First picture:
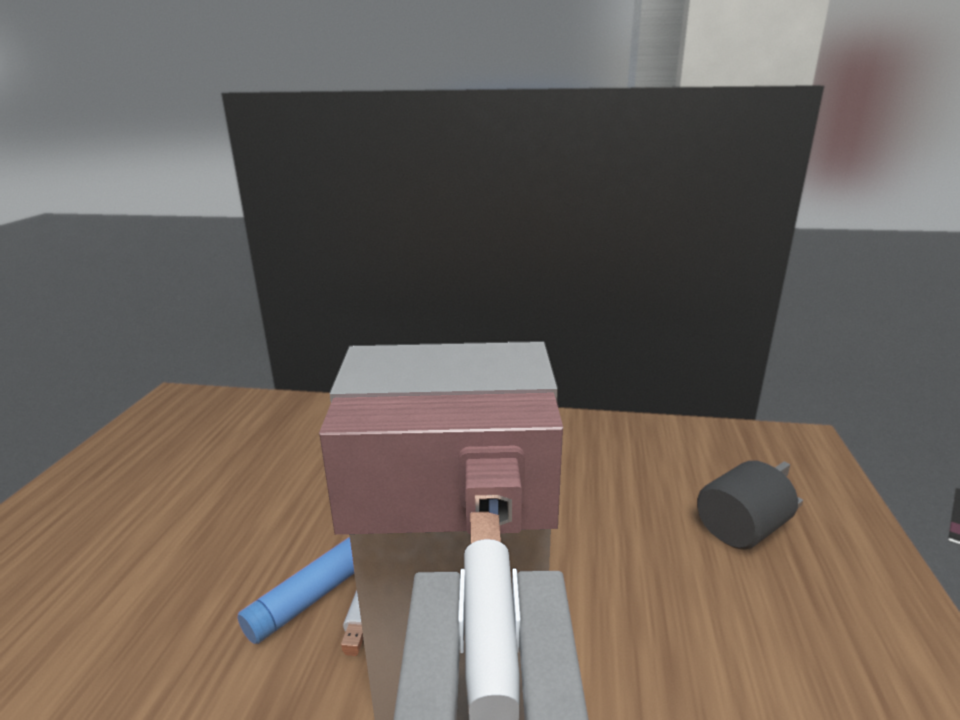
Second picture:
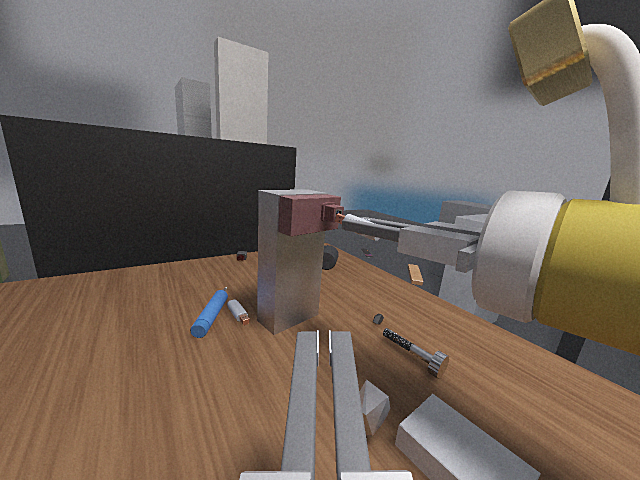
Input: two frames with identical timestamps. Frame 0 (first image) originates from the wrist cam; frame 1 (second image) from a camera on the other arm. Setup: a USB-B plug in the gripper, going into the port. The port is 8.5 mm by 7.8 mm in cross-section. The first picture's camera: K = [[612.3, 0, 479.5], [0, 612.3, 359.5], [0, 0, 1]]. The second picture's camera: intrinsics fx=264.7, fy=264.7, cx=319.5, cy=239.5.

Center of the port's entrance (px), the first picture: [493, 510]
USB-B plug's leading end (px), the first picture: [484, 522]
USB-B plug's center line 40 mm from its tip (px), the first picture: [491, 666]
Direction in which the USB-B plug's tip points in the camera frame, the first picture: [-0.03, -0.52, 0.85]
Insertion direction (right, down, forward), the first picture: [-0.02, -0.43, 0.90]
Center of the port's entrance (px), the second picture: [338, 214]
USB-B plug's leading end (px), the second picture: [337, 217]
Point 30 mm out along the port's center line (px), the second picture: [362, 220]
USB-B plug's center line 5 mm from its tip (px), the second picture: [341, 218]
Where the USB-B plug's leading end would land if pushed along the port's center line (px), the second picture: [336, 217]
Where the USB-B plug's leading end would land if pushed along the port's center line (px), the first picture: [484, 518]

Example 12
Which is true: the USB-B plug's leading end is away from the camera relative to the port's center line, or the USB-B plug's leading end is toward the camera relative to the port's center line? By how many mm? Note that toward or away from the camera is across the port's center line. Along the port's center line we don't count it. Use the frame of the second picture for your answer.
Toward, 2 mm

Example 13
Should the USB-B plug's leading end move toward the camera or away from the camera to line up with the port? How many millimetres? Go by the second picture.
Away, 2 mm

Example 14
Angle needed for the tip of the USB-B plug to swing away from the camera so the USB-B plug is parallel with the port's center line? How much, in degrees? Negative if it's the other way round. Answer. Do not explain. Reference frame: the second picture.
2

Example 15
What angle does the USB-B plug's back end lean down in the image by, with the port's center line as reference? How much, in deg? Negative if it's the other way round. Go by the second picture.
6

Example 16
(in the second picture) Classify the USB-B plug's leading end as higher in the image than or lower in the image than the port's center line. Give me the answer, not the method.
Lower

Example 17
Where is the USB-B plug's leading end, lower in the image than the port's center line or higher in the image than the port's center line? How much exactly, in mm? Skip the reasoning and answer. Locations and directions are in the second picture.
Lower, 3 mm

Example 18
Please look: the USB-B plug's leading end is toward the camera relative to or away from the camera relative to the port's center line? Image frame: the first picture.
Away
